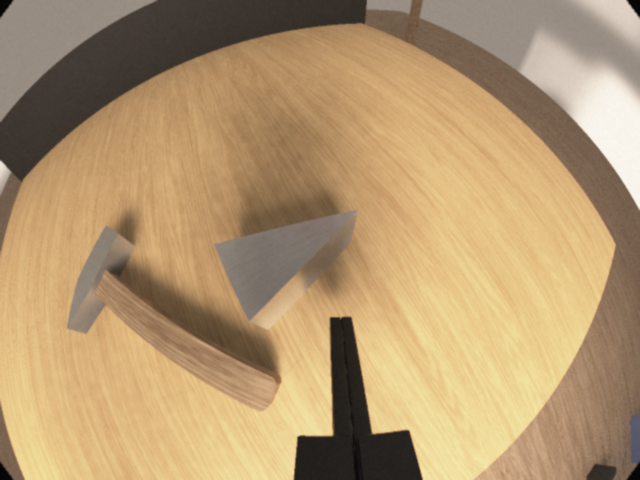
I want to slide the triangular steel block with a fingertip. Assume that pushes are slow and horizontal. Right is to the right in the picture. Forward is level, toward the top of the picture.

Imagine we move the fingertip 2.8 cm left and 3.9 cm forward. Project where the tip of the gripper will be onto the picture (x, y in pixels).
[293, 258]

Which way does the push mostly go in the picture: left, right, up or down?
up

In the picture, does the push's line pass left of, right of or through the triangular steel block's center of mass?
Right of it

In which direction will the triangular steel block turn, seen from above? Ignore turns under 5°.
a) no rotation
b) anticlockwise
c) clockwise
b
